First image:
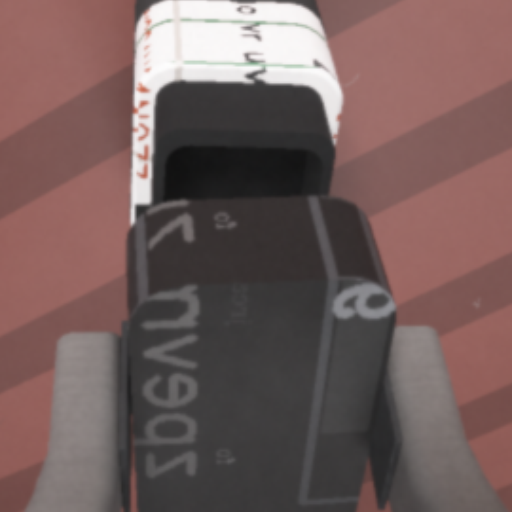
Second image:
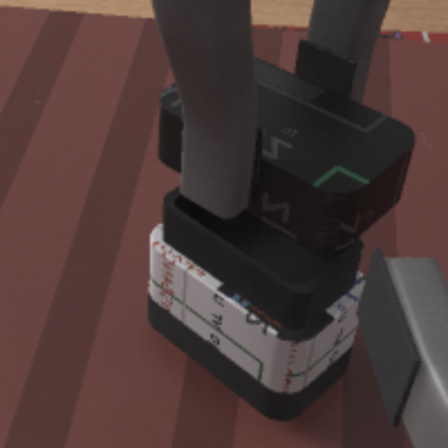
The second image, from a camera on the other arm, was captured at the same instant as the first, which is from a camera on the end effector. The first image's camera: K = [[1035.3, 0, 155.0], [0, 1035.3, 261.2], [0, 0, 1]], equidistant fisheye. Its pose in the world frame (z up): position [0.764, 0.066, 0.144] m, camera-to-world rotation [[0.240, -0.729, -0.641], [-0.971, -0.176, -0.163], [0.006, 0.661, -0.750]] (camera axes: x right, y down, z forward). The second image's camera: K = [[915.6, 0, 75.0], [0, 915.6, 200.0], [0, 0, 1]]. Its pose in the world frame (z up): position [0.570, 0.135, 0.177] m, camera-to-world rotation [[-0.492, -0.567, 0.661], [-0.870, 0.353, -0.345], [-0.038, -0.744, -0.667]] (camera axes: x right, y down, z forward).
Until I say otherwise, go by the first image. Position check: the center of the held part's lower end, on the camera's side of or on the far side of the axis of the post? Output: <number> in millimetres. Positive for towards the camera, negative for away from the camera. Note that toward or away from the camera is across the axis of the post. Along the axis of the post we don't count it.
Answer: -1.8
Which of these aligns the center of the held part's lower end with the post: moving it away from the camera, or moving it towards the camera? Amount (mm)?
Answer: 1.8 mm towards
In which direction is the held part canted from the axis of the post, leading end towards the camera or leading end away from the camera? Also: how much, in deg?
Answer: 1° away
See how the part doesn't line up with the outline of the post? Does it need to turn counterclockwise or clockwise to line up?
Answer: clockwise
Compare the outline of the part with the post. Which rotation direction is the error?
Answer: Counterclockwise
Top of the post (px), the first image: (234, 257)
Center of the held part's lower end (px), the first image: (243, 345)
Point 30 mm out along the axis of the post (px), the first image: (250, 432)
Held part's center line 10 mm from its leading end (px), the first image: (252, 405)
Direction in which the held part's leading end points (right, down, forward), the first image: [-0.04, -0.65, 0.76]
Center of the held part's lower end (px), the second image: (274, 172)
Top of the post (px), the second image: (260, 221)
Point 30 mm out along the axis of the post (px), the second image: (275, 109)
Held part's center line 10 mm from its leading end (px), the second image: (280, 133)
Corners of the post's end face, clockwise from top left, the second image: (156, 200), (224, 155), (370, 243), (303, 298)
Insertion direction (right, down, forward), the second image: [0.04, 0.74, 0.67]
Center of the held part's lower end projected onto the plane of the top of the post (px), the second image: (267, 224)
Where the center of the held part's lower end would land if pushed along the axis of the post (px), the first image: (236, 267)
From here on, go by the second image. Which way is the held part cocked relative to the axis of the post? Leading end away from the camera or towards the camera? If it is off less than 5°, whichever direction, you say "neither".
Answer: neither
